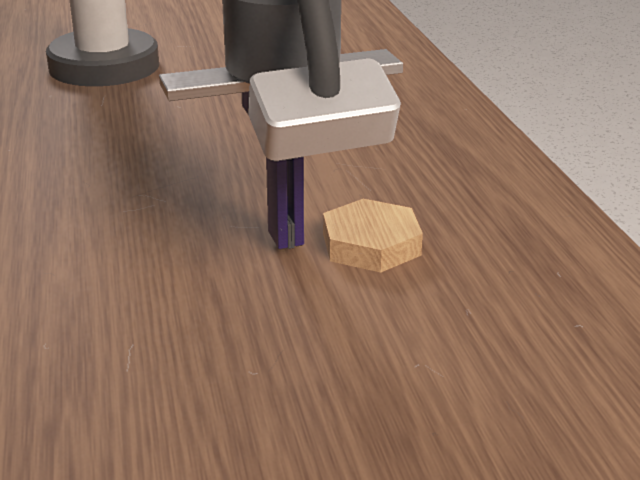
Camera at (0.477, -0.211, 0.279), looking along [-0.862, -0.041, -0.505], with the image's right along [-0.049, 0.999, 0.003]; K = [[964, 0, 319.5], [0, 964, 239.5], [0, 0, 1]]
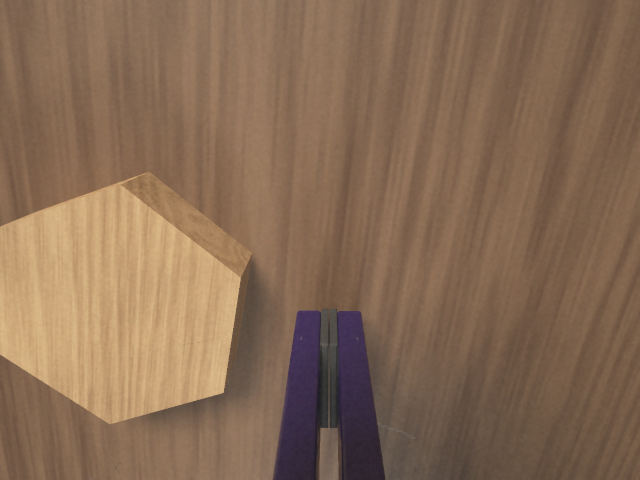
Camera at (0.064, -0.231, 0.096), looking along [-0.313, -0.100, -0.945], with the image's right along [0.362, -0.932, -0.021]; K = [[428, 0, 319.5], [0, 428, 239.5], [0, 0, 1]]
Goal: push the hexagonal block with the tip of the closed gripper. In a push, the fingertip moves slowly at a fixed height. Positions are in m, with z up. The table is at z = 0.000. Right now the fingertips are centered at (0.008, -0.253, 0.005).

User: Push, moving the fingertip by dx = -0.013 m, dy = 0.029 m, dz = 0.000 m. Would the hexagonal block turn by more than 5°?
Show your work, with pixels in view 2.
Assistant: The push goes from (329, 346) to (203, 350).
In view 2, it goes mostly left.
The center of mass is at (128, 301). Projected to the push's height, it's at (133, 296).
The push's line passes below the center of mass.
Pushing left, below the center of mass, turns it clockwise.
Answer: Yes
